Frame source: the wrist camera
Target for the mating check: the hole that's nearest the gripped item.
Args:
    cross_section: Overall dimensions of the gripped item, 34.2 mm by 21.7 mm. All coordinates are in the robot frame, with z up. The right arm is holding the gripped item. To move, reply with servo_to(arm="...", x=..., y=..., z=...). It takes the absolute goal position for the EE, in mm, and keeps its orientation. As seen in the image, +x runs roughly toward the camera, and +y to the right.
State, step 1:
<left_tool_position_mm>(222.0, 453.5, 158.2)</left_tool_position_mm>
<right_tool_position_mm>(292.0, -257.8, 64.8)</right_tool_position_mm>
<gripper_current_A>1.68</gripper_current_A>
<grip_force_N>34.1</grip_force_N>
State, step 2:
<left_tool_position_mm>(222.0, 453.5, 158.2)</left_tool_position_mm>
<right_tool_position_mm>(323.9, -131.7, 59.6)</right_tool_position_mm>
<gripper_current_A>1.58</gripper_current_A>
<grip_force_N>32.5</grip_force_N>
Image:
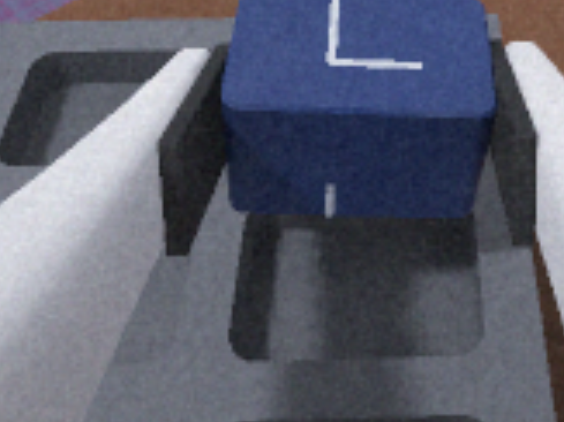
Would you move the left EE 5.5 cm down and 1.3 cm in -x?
servo_to(arm="left", x=209.0, y=453.5, z=103.2)

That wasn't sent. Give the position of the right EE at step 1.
(292.0, -257.8, 64.8)

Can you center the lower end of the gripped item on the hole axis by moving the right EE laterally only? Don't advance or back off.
servo_to(arm="right", x=333.7, y=-132.6, z=59.6)
